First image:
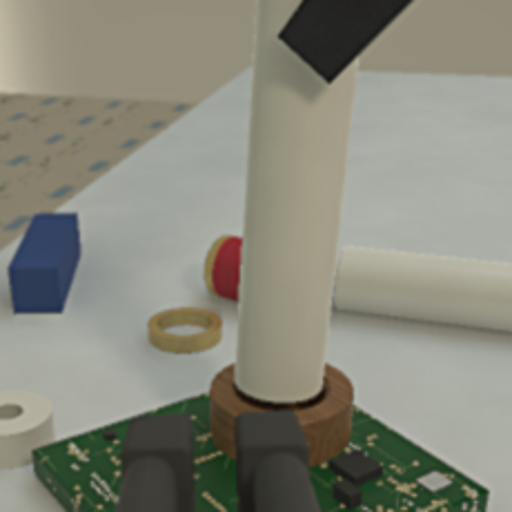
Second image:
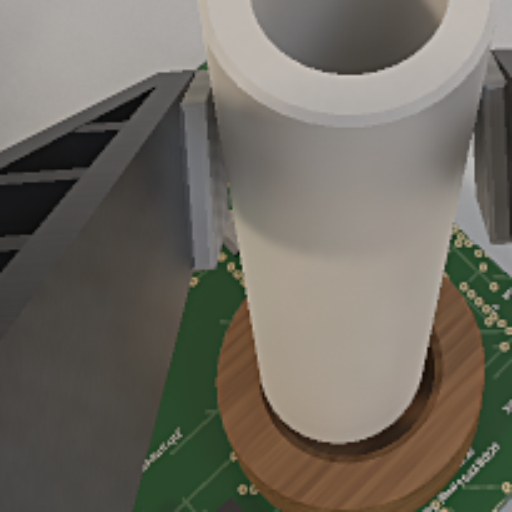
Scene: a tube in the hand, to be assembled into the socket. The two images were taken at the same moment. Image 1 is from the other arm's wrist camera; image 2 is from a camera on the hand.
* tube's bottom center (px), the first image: (278, 381)
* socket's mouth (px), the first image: (281, 386)
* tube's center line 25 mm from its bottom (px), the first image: (284, 302)
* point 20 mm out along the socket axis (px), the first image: (283, 326)
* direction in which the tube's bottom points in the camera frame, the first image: [-0.05, 0.87, 0.49]
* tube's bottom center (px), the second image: (342, 358)
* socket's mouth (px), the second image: (351, 368)
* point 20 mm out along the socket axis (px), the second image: (347, 328)
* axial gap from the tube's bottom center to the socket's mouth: 2.6 mm
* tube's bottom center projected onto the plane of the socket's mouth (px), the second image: (342, 363)
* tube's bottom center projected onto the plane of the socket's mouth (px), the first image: (278, 388)

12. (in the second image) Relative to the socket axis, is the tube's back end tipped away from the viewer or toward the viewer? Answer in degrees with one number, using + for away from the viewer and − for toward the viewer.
-3

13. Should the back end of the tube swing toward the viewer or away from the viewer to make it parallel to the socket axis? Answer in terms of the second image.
away

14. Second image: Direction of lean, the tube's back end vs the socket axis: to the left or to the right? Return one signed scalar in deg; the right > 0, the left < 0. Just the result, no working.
2

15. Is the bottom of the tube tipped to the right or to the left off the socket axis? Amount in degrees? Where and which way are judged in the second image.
2 degrees left

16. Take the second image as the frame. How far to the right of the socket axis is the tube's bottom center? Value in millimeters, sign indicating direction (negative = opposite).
-1.3

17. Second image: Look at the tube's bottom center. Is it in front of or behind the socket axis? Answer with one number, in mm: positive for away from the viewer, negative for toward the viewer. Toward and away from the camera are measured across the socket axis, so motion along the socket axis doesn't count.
1.1

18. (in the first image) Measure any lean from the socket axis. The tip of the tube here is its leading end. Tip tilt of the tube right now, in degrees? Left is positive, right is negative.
+3°

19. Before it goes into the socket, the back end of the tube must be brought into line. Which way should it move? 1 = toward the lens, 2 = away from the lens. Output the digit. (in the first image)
1

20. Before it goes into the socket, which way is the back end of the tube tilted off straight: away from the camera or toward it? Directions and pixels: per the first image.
The back end is tilted 2° away from the camera.
